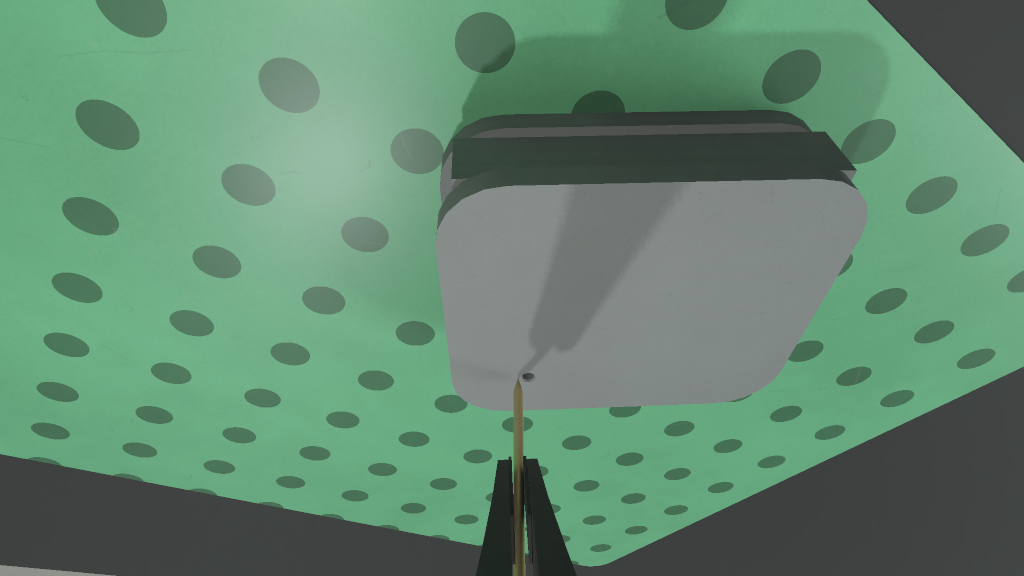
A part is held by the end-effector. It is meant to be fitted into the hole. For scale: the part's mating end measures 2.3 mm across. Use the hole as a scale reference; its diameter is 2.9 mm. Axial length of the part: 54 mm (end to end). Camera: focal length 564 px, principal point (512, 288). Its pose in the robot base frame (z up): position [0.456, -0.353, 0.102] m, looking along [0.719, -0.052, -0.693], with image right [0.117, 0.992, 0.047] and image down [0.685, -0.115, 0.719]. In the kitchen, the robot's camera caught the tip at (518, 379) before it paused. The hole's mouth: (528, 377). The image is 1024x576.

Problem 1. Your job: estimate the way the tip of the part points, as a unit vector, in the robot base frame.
[-0.06, 0.05, -1.00]
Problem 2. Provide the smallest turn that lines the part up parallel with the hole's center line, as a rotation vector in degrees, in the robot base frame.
[-3, -4, 0]
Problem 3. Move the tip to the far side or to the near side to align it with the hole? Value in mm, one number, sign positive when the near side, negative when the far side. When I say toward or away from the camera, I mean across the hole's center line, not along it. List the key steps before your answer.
Tip at (518, 379), hole at (528, 377)
Gap along the axis ≈ 0.2 mm
Pushed straight in, it lands at (517, 378)
Its miss has a component of 0.3 px to the far side
Scale that way ≈ 2.41 px/mm
Offset = 0.3 / 2.41 = 0.1 mm
Answer: 0.1
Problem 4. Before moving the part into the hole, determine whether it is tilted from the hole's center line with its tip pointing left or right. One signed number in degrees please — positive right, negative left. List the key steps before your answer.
Tip at (518, 379)
30 mm back along its center line: (518, 506)
If it were straight, that would be at (526, 502)
The difference has a component of 7.5 px left
At about 4.91 px/mm, that's 7.5 / 4.91 = 1.5 mm
Its back end leans asin(1.5 / 30) = 3° that way, so its tip points right
Answer: 3
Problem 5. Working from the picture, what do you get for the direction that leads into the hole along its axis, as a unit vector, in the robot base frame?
[0.00, 0.00, -1.00]
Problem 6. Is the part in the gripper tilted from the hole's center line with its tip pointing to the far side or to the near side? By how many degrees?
Near side, 4°
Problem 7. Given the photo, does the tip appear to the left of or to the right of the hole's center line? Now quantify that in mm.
Left, 2.5 mm
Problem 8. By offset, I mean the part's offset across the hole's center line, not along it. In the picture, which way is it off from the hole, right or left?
left
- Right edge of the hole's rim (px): (534, 377)
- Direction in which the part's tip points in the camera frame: [0.00, -0.77, 0.64]
